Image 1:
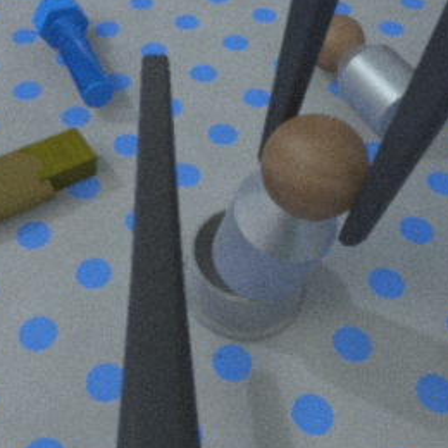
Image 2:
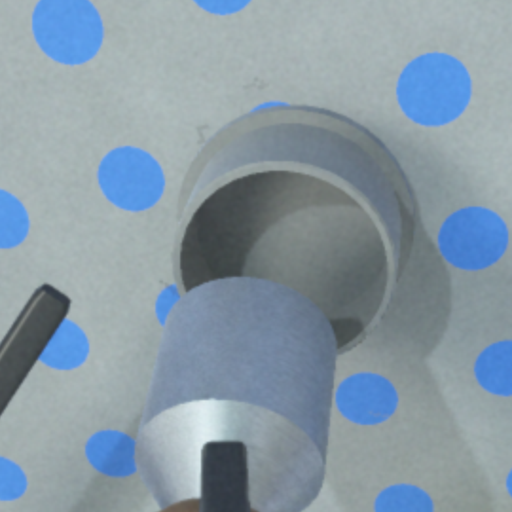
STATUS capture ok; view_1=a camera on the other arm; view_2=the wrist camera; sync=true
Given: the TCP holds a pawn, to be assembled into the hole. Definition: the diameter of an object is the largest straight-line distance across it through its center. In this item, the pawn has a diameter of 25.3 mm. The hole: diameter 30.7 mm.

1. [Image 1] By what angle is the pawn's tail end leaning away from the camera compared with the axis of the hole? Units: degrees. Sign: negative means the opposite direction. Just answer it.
-7
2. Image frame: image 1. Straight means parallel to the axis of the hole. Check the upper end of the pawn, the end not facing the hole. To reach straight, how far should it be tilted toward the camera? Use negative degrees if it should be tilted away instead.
-7°
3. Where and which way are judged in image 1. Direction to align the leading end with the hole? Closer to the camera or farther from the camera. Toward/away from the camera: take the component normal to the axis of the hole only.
Farther
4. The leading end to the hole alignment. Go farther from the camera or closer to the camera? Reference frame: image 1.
Farther
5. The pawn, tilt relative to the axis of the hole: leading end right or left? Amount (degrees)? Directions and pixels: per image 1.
Left, 10 degrees
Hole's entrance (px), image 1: (248, 250)
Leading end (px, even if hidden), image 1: (259, 256)
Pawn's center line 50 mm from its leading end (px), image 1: (324, 151)
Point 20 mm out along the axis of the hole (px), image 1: (256, 205)
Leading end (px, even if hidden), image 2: (249, 342)
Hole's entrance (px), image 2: (282, 270)
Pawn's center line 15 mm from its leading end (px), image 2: (237, 417)
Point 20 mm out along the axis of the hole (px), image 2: (264, 339)
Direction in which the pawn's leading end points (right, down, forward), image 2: [0.12, -0.75, 0.65]
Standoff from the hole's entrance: 8.9 mm
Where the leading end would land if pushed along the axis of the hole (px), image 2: (258, 313)
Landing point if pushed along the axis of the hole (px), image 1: (255, 275)
